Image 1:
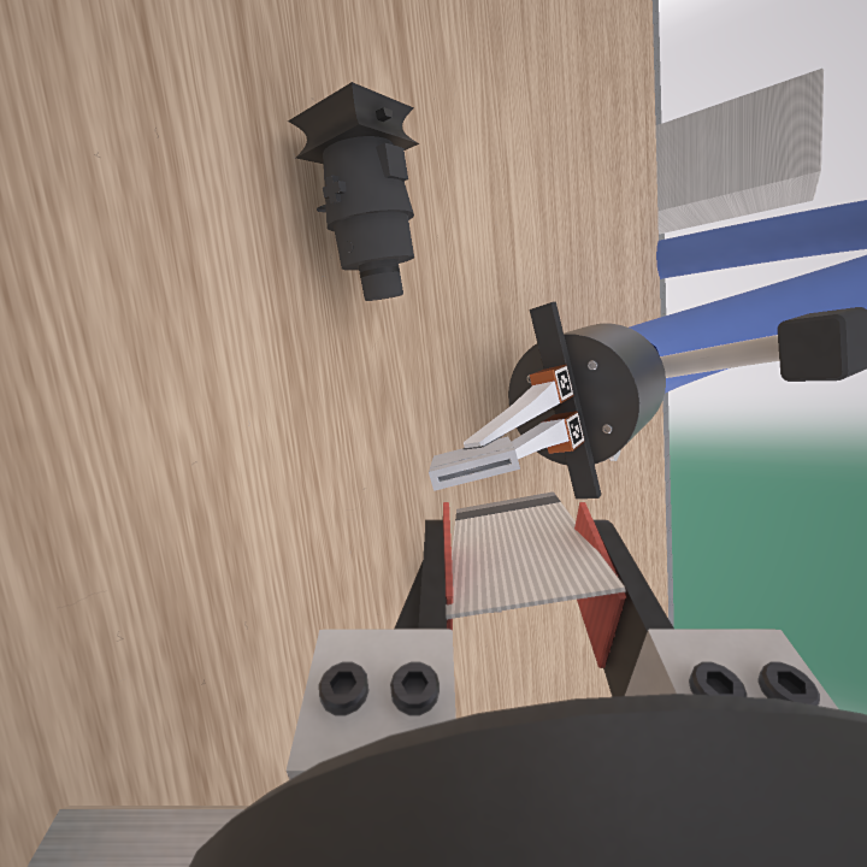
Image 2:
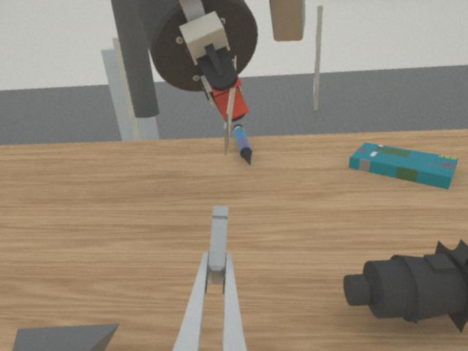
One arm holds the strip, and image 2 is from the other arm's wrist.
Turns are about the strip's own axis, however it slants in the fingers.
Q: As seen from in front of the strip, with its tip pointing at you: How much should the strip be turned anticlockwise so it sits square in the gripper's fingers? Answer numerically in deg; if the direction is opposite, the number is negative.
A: 12
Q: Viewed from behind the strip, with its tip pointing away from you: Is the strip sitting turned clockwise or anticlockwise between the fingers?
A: anticlockwise
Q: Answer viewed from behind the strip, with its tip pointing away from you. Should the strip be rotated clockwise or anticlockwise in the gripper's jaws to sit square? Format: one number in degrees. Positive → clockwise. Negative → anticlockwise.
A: 12
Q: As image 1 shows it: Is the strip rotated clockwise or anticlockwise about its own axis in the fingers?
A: anticlockwise
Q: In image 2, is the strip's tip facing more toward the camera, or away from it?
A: toward
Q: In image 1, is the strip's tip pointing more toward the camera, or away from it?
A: away
